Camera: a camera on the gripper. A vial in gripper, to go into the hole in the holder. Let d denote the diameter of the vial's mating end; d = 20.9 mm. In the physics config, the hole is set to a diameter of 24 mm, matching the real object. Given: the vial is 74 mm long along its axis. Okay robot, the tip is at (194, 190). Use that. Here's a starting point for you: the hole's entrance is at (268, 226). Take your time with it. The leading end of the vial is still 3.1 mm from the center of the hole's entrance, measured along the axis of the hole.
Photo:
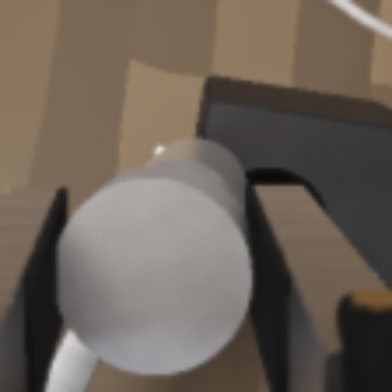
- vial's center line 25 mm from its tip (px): (184, 212)
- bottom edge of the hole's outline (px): (267, 285)
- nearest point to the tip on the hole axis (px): (269, 230)
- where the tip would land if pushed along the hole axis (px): (194, 187)
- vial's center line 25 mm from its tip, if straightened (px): (194, 219)

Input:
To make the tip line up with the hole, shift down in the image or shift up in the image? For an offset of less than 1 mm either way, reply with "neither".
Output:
down

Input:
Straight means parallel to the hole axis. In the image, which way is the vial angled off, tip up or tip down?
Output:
Tip down

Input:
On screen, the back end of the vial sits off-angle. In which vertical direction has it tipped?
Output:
Up

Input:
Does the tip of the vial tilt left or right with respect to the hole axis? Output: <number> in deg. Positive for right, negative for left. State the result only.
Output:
4

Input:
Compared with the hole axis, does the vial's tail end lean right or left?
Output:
left
